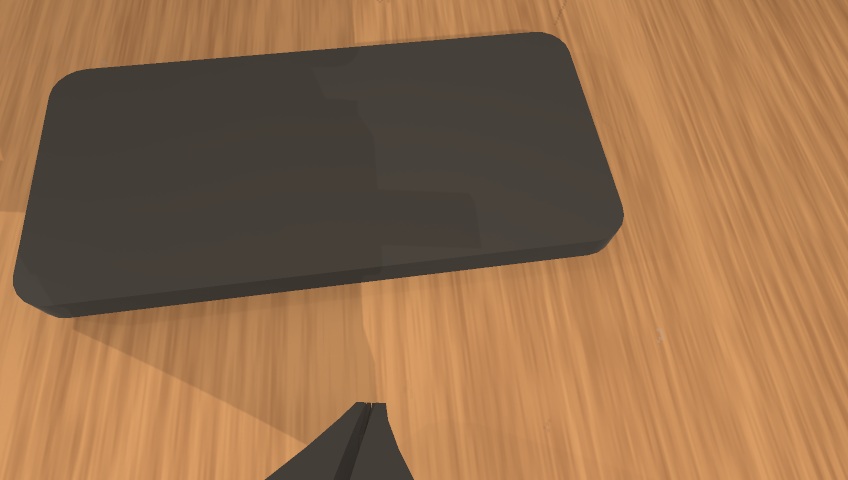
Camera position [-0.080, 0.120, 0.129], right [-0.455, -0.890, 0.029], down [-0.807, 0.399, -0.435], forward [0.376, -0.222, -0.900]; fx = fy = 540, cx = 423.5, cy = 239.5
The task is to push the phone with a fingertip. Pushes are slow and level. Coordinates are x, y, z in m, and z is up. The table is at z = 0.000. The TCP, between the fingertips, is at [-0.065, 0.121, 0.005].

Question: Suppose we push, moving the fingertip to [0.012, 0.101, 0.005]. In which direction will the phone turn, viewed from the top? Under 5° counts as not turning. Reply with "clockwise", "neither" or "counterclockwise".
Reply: neither

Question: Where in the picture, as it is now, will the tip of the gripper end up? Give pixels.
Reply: [321, 140]

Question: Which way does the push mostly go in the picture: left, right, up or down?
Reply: up

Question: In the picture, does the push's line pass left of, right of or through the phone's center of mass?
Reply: Through it
